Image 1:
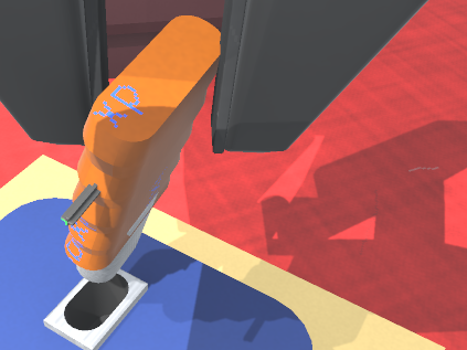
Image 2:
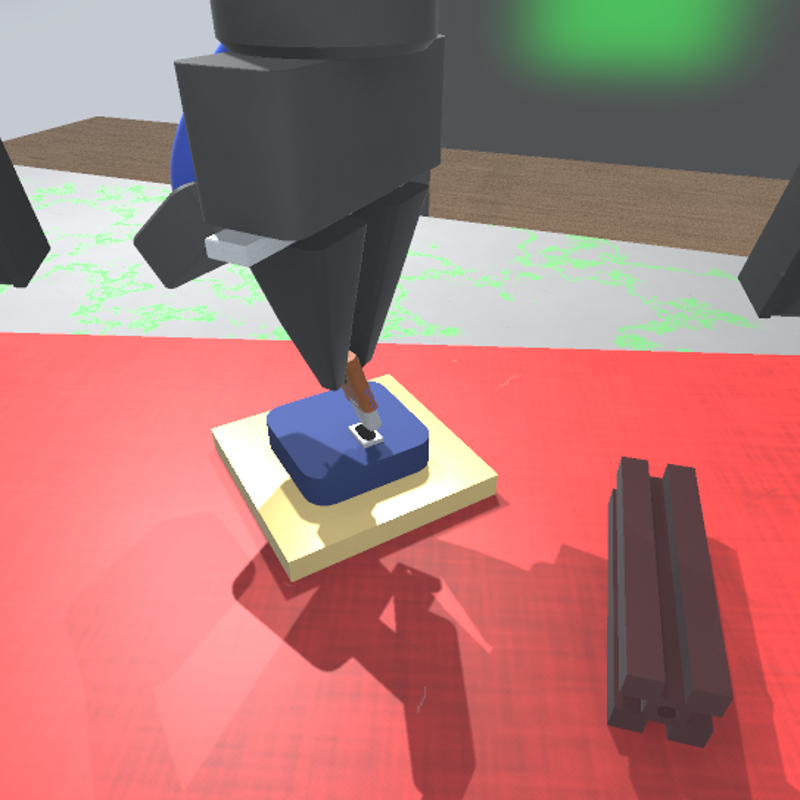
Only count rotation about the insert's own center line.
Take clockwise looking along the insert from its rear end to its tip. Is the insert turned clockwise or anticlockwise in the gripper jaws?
clockwise

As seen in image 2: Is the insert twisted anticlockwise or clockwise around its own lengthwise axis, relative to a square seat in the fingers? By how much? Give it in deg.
29.0 degrees clockwise

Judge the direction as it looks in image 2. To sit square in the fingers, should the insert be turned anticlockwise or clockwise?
anticlockwise

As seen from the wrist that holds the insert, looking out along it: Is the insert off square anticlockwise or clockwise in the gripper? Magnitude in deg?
29.0 degrees clockwise
